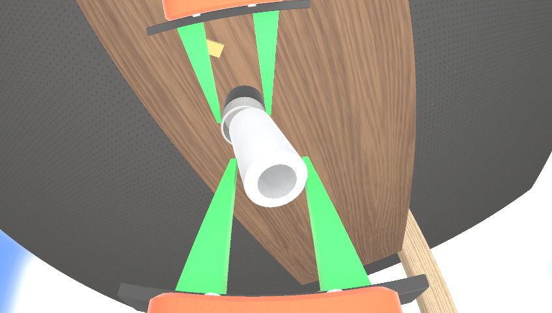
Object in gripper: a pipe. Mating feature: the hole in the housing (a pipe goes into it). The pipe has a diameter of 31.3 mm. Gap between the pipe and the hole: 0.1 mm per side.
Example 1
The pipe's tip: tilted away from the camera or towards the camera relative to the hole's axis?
Away
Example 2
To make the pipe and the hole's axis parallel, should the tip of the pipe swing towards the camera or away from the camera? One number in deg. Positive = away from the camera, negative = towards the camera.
-7
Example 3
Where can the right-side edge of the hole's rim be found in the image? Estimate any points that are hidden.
(266,127)
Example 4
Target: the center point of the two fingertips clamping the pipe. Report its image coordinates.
(269,161)
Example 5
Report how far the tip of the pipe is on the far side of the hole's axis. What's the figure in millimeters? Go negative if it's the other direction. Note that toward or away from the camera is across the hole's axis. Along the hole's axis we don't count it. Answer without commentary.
-3.0
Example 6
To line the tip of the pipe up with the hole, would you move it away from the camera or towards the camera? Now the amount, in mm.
3.0 mm away
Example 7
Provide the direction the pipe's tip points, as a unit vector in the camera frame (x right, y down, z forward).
[-0.27, -0.46, 0.85]
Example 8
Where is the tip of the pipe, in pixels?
(251,129)
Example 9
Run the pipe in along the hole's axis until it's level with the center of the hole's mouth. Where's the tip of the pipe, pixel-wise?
(251,124)
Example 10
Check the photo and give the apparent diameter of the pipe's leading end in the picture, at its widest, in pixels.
45
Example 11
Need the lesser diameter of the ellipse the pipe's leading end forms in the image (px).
40
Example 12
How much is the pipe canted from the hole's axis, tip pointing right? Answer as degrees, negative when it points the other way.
-9
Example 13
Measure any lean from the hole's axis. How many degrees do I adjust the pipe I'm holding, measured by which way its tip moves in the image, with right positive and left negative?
9°
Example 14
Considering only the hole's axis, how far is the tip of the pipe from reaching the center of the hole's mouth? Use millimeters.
7.5 mm
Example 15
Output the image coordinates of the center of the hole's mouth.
(244,128)
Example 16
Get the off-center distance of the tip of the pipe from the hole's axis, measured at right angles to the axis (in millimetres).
5.6
